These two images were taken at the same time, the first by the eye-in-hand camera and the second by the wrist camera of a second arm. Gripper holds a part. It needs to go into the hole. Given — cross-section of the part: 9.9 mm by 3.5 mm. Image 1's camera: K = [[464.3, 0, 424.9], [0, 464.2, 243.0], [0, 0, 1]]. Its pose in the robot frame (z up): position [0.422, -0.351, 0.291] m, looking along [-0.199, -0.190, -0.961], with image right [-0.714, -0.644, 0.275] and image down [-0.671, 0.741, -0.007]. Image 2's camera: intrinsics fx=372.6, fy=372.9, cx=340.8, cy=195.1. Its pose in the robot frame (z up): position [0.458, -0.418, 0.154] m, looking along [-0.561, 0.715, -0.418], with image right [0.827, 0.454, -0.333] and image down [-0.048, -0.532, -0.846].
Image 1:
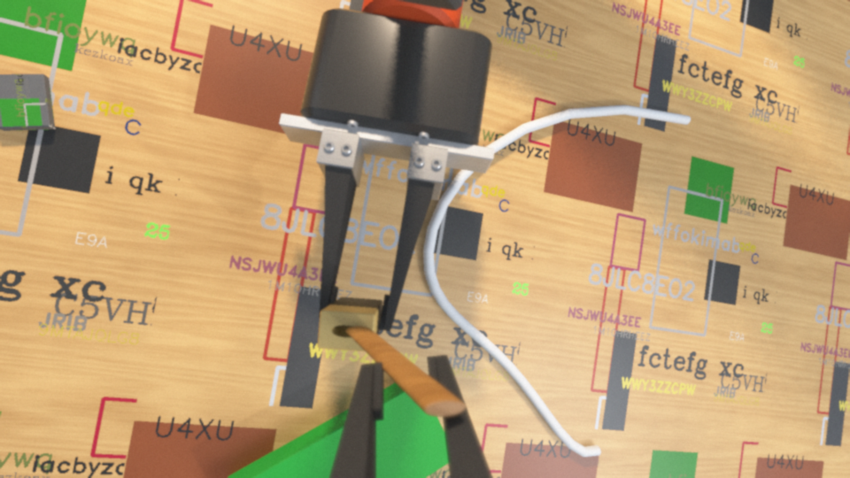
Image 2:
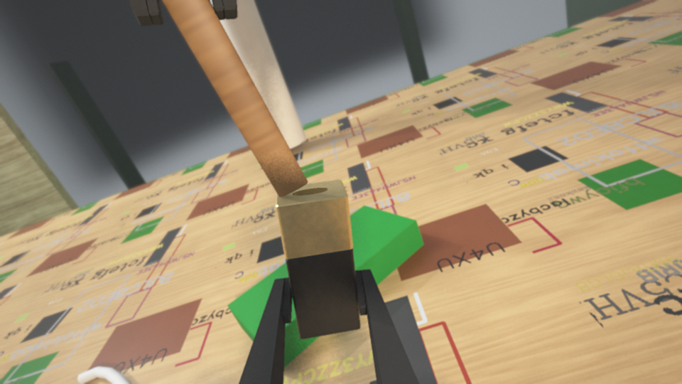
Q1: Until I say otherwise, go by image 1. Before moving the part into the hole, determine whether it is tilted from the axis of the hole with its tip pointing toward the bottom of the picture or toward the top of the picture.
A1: Up
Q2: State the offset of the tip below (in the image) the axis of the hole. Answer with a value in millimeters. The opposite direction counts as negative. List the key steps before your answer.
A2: Tip at (358, 330), hole at (346, 331)
Gap along the axis ≈ 1.7 mm
Pushed straight in, it lands at (359, 329)
Its miss has a component of 1.4 px toward the top of the picture
Scale that way ≈ 2.59 px/mm
Offset = 1.4 / 2.59 = 0.5 mm
=> -0.5
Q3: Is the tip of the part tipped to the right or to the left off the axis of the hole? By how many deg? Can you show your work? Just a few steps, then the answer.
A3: Tip at (358, 330)
50 mm back along its center line: (398, 366)
If it were straight, that would be at (338, 363)
The difference has a component of 59.9 px to the right
At about 3.59 px/mm, that's 59.9 / 3.59 = 16.7 mm
Its tail end leans asin(16.7 / 50) = 20° that way, so its tip points to the left
=> 20° left
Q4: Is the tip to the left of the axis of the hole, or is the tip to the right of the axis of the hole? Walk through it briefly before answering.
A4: Tip at (358, 330), hole at (346, 331)
Gap along the axis ≈ 1.7 mm
Pushed straight in, it lands at (359, 329)
Its miss has a component of 13.0 px to the right
Scale that way ≈ 2.6 px/mm
Offset = 13.0 / 2.6 = 5.0 mm
=> Right
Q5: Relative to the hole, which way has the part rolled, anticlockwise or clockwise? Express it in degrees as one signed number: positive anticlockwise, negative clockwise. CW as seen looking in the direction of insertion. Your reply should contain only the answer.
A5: 1
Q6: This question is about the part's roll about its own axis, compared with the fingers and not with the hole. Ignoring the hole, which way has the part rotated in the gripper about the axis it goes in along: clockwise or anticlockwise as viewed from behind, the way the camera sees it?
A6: clockwise
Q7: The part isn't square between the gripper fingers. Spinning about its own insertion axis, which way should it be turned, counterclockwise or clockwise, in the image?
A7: counterclockwise
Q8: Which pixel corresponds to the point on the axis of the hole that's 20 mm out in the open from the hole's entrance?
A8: (337, 341)
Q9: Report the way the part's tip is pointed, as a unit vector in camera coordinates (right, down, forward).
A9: [-0.36, -0.03, 0.93]
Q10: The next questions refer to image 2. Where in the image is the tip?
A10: (293, 189)
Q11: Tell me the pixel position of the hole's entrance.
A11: (310, 191)
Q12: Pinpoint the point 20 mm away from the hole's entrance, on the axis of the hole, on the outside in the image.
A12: (301, 127)
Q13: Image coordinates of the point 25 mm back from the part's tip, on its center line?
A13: (250, 114)
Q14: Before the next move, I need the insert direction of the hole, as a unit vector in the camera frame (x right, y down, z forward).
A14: [0.10, 0.92, 0.39]
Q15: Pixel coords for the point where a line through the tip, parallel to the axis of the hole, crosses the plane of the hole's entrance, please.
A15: (294, 194)
